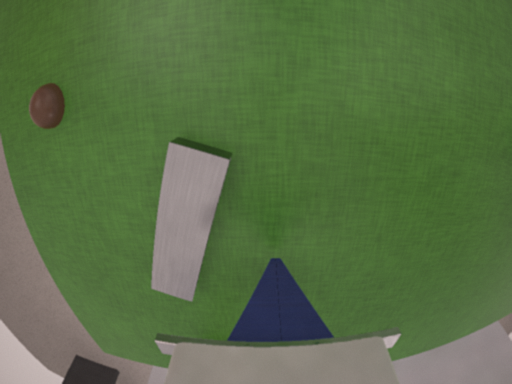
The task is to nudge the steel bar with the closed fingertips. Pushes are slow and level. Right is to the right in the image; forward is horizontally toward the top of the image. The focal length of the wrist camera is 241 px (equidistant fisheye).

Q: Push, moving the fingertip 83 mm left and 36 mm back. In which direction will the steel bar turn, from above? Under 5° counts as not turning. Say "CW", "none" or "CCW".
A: CW
